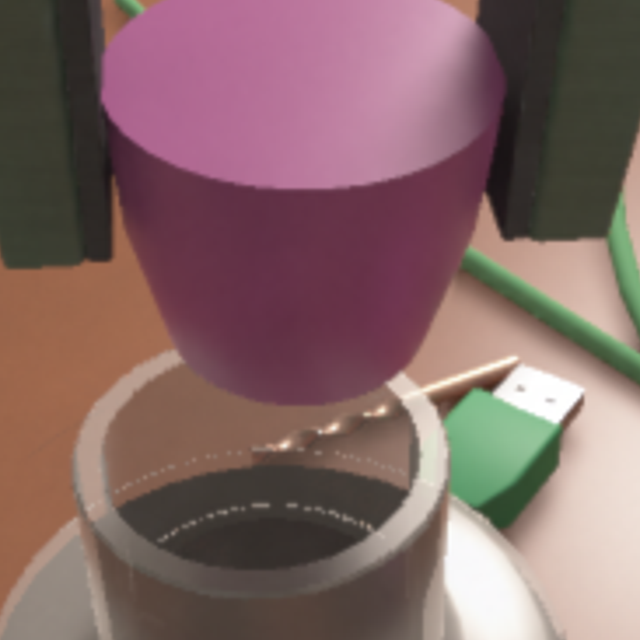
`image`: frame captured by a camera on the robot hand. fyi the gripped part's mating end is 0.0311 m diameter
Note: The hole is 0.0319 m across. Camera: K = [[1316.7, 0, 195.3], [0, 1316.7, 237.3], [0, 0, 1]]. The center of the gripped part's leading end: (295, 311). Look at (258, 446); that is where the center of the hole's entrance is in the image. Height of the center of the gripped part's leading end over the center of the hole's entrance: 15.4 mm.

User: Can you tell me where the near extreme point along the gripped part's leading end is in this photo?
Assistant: (302, 406)
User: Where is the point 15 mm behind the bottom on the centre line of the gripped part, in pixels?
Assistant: (298, 184)
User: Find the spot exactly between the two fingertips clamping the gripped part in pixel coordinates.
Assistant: (297, 195)
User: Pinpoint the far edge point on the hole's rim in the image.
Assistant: (255, 346)
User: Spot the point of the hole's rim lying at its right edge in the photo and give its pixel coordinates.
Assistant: (419, 439)
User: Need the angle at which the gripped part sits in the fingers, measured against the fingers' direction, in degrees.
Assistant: 0
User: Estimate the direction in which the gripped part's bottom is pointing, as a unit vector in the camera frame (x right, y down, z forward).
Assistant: [0.03, 0.78, 0.63]
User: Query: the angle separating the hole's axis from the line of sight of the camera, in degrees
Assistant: 47
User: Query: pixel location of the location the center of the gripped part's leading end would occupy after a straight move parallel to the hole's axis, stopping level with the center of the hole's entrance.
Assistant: (300, 432)
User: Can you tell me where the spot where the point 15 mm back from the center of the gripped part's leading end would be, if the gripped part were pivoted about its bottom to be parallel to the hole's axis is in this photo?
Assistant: (290, 176)
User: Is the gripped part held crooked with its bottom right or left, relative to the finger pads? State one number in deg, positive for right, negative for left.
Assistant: 0
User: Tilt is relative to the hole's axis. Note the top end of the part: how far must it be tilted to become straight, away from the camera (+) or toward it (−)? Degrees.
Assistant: 5°
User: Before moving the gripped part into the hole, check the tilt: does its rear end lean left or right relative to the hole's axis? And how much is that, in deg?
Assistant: 2° right
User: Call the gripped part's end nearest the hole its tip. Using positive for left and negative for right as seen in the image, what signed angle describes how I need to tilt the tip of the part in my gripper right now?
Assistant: -2°
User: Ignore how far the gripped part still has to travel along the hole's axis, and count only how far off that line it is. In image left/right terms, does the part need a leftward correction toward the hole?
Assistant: Yes
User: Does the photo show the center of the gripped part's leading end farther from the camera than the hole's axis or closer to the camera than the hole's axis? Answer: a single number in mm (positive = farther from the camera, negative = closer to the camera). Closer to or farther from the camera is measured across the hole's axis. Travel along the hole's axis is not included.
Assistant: +1.7
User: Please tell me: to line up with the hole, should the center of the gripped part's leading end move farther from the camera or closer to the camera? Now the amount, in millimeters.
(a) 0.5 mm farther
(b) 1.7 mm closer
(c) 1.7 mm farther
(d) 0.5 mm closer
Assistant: b
